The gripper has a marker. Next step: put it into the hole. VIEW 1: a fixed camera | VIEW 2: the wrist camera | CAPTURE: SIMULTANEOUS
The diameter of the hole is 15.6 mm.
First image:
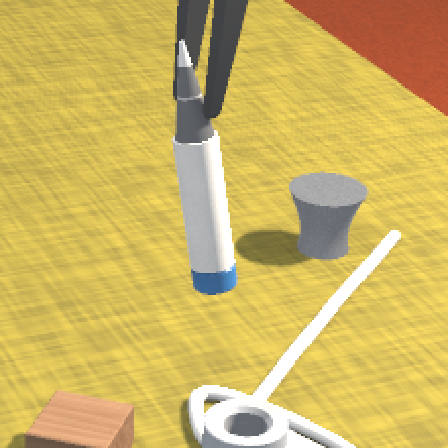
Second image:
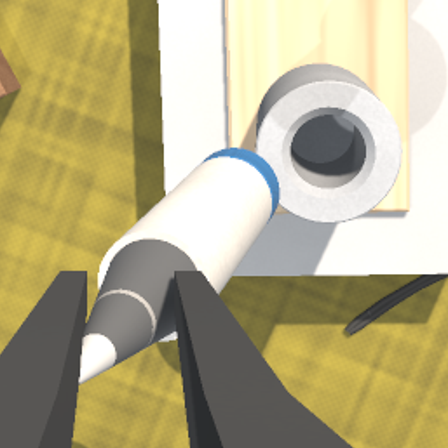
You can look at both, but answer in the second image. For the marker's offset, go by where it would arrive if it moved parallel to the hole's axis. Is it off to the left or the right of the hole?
left
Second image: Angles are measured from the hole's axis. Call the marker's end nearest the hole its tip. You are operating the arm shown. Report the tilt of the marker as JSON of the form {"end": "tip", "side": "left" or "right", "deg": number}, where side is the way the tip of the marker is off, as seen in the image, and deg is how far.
{"end": "tip", "side": "right", "deg": 10}
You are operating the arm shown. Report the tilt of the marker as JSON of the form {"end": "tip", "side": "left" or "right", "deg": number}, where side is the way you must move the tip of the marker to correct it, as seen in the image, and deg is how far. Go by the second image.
{"end": "tip", "side": "left", "deg": 10}
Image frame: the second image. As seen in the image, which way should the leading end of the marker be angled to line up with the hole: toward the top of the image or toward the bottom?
bottom
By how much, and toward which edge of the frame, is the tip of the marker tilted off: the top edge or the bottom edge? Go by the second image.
4° toward the top edge
